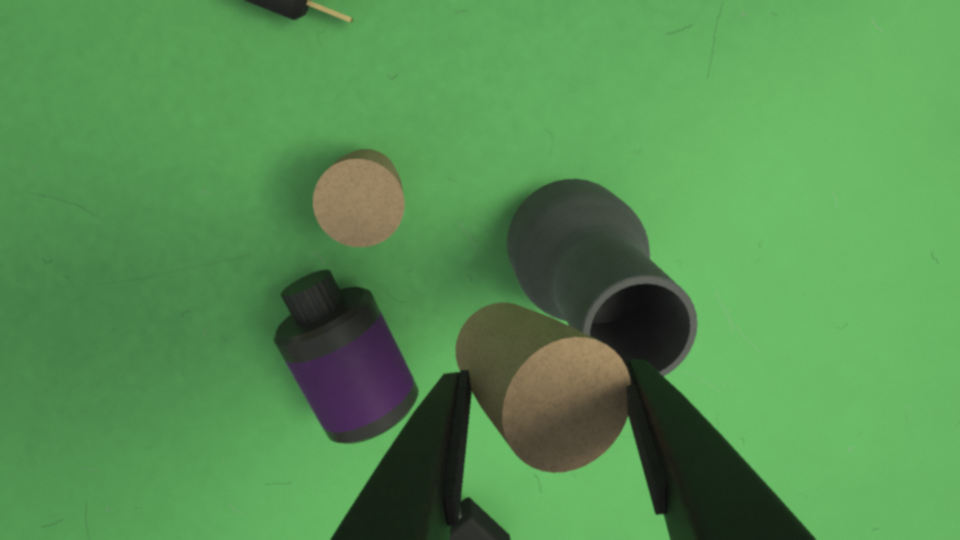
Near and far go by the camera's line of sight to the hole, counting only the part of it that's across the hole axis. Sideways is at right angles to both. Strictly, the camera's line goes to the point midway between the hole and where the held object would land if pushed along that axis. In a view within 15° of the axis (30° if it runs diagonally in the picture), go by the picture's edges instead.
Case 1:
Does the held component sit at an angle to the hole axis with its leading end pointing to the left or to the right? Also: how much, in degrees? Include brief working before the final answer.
Leading end at [499, 346]
30 mm back along its center line: [549, 389]
If it were straight, that would be at [515, 406]
The difference has a component of 37.0 px to the right
At about 4.66 px/mm, that's 37.0 / 4.66 = 7.9 mm
Its rear end leans asin(7.9 / 30) = 15° that way, so its leading end points to the left
Answer: 15 degrees left

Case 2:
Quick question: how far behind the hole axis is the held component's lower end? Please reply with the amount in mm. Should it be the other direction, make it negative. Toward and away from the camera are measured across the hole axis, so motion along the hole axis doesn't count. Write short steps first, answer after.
Leading end at [499, 346], hole at [640, 332]
Gap along the axis ≈ 9.4 mm
Pushed straight in, it lands at [494, 332]
Its miss has a component of 67.0 px toward the viewer
Scale that way ≈ 3.33 px/mm
Offset = 67.0 / 3.33 = 20.1 mm
Answer: -20.1
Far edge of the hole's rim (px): [659, 371]
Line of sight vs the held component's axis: 28 degrees
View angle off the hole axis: 30 degrees
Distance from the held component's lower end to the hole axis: 40.0 mm
